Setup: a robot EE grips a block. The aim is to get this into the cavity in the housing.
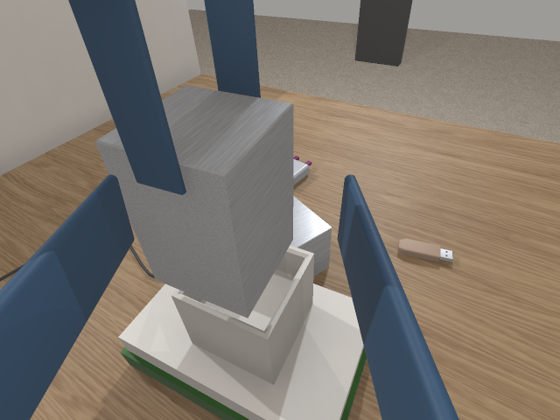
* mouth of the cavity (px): (245, 273)
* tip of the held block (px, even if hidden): (228, 259)
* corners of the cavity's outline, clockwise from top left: (231, 231), (305, 256), (263, 329), (181, 292)
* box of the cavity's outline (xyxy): [181, 231, 305, 329]
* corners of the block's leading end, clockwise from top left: (213, 216), (291, 240), (247, 317), (157, 280)
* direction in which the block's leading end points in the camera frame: [0.03, 0.75, 0.66]
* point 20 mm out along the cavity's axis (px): (242, 253)
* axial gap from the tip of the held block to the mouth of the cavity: 27 mm
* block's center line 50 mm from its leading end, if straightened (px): (212, 191)
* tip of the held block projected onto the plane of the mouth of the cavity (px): (234, 287)
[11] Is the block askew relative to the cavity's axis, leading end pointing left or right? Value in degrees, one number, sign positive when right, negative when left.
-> -1
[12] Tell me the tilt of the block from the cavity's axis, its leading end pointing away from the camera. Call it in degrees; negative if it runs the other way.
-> 1
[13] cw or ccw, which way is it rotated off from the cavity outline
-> ccw
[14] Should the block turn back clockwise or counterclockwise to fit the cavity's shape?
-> clockwise
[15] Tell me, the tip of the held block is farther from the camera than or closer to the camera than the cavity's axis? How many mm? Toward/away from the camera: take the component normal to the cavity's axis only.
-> closer, 9 mm
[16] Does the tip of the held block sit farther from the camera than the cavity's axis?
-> no
